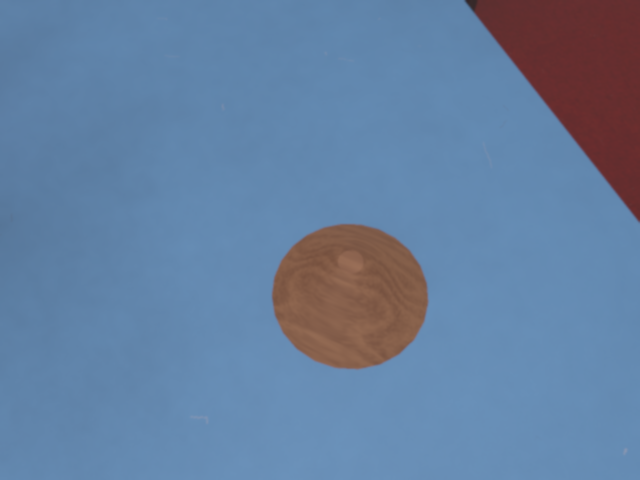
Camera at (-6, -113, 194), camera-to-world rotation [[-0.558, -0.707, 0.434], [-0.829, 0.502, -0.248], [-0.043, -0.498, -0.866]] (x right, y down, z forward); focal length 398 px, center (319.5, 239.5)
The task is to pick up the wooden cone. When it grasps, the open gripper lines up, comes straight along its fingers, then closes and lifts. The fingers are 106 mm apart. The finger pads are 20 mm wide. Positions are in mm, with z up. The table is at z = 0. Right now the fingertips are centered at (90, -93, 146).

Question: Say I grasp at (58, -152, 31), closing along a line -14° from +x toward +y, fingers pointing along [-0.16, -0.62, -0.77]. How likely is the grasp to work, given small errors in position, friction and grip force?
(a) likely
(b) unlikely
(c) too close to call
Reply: b
